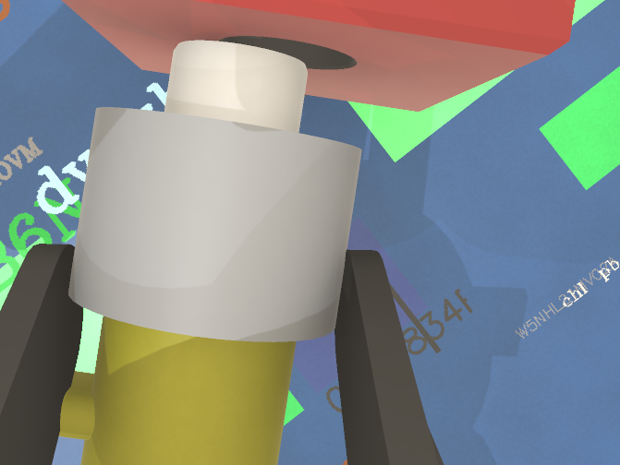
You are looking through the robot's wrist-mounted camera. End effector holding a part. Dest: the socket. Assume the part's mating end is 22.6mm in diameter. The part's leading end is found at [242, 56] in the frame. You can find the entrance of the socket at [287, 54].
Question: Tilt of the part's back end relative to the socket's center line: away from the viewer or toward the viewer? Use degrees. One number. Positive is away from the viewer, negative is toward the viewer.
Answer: 0

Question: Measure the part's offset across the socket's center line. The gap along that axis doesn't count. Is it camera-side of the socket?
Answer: Yes.

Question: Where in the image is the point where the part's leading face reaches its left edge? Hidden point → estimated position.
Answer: [178, 46]

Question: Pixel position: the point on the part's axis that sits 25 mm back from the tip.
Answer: [219, 204]

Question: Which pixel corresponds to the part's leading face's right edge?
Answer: [305, 66]

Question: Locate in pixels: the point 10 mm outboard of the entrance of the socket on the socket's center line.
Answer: [278, 112]

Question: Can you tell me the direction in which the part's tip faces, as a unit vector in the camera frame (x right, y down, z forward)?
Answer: [0.15, -0.99, 0.00]

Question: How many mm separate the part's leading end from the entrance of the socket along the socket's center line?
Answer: 2 mm

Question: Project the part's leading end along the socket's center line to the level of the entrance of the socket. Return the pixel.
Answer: [243, 45]
